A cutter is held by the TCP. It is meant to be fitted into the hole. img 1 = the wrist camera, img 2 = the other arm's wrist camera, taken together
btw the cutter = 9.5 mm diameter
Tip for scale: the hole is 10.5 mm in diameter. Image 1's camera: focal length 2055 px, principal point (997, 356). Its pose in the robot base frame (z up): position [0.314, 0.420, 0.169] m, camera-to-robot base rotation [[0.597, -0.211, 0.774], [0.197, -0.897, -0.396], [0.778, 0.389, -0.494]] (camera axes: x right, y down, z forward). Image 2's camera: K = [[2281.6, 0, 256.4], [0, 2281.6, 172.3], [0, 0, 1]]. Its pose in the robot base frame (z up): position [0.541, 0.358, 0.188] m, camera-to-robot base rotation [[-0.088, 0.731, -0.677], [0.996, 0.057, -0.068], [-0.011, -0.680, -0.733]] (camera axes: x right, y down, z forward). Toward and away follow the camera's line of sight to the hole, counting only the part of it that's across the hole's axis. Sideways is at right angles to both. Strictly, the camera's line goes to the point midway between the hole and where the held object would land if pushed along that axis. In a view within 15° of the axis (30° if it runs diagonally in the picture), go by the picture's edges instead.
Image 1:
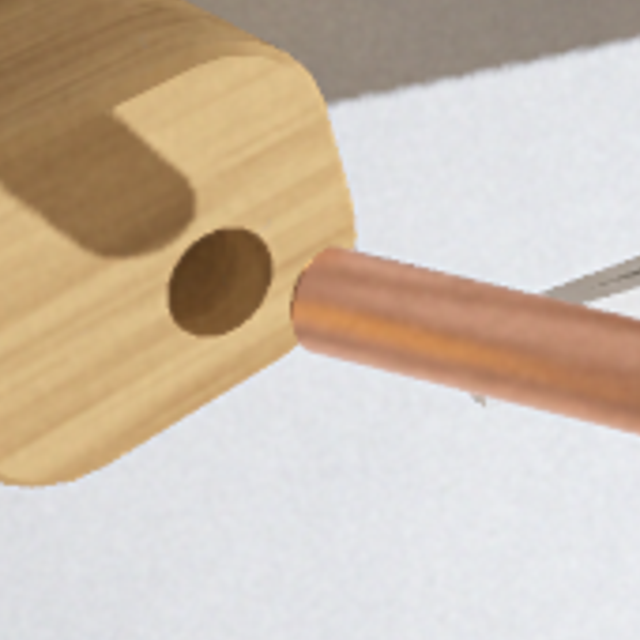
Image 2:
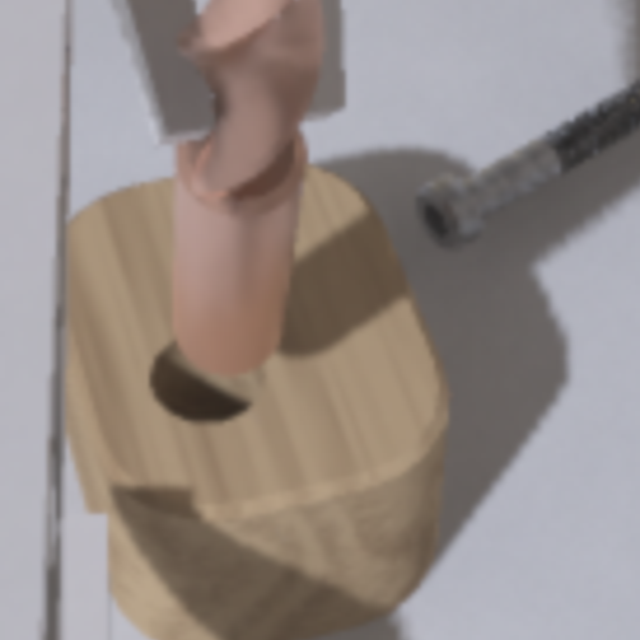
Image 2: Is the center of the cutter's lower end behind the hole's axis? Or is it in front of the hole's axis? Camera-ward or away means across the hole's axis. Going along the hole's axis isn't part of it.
In front
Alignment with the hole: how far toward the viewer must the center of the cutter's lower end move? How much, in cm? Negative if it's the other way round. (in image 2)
-0.26
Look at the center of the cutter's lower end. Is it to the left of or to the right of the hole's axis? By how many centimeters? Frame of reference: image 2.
Right, 0.20 cm
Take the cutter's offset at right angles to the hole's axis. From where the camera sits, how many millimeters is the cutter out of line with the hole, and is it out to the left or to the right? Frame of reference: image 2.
2.0 mm, to the right
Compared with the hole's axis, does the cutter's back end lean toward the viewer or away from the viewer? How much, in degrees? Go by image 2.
Toward, 21 deg
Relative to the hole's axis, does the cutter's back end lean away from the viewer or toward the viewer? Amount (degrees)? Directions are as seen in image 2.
Toward, 21 deg
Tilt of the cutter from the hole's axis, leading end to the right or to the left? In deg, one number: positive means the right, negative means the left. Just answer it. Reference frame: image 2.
-2
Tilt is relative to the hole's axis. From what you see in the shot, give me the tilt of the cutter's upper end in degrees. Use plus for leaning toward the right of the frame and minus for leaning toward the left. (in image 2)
2°
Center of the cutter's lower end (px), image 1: (316, 297)
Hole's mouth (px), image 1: (221, 282)
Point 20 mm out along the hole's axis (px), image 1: (363, 371)
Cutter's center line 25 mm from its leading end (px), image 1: (578, 362)
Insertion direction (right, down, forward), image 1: [-0.78, -0.39, 0.49]
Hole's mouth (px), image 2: (207, 376)
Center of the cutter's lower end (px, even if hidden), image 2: (228, 326)
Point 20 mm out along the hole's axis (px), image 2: (200, 230)
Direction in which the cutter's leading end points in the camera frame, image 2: [-0.04, 0.38, 0.92]
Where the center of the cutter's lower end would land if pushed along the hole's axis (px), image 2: (230, 398)
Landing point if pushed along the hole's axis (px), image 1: (245, 254)
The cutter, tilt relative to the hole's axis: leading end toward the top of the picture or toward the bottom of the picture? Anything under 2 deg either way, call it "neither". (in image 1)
Down
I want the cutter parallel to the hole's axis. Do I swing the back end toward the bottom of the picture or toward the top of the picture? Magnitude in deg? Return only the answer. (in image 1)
Down, 16 deg
